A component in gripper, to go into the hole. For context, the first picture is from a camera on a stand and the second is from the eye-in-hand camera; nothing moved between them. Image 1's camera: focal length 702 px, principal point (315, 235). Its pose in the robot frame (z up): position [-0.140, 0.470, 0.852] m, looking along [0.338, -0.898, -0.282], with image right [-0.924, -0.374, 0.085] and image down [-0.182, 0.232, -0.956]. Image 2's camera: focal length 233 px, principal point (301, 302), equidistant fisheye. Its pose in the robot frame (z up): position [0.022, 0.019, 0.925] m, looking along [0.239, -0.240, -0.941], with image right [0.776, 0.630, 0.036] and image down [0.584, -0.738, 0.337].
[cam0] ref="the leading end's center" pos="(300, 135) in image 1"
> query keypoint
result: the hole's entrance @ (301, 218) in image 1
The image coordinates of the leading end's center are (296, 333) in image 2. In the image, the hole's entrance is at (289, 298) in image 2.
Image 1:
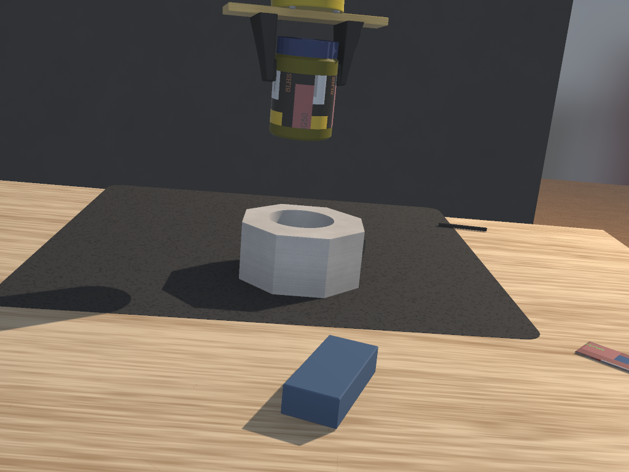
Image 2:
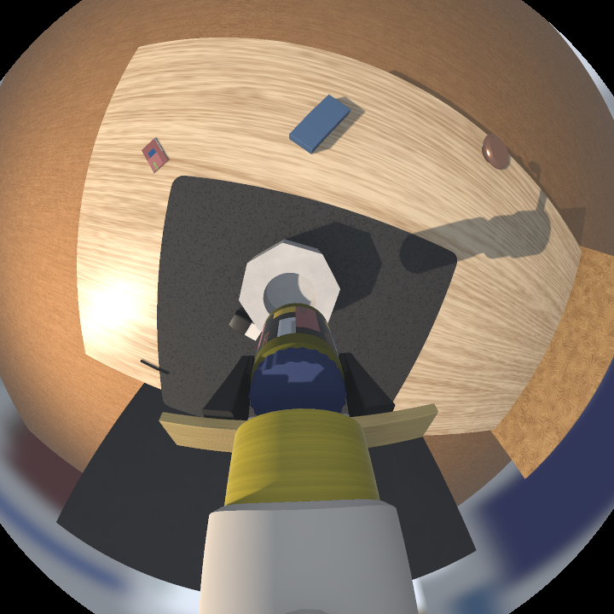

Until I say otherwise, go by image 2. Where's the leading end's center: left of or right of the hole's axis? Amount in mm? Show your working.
Leading end at (296, 333), hole at (289, 298)
Gap along the axis ≈ 67.1 mm
Pushed straight in, it lands at (295, 302)
Its miss has a component of 5.3 px right
Scale that way ≈ 0.99 px/mm
Offset = 5.3 / 0.99 = 5.4 mm
Answer: 5.4 mm right
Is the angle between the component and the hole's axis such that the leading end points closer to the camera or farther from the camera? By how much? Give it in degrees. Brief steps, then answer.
Leading end at (296, 333)
50 mm back along its center line: (297, 372)
If it were straight, that would be at (297, 373)
The difference has a component of 1.0 px closer to the camera
At about 1.41 px/mm, that's 1.0 / 1.41 = 0.7 mm
Its back end leans asin(0.7 / 50) = 1° that way, so its leading end points farther from the camera
Answer: 1° farther
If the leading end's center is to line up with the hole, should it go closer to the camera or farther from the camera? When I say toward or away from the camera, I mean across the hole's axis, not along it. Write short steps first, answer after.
Image 2: leading end at (296, 333), hole at (289, 298)
Image 1: leading end at (300, 135), hole at (301, 218)
Let g be the gap along the axis, d the offset away from image 2's camera, and s the offset to the right in image 2
s ≈ 5.3 mm
In image 2 it looks 25.4 mm out along the axis: 0.32 g + 0.95 d - 0.03 s = 25.4
In image 1 it looks 65.4 mm out along the axis: 0.97 g + 0.25 d - 0.07 s = 65.4
Solving: g = 66.7 mm, d = 4.5 mm
Answer: closer
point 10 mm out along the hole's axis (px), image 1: (302, 206)
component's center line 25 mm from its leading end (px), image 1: (302, 103)
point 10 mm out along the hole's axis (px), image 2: (289, 302)
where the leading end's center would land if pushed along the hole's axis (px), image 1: (293, 217)
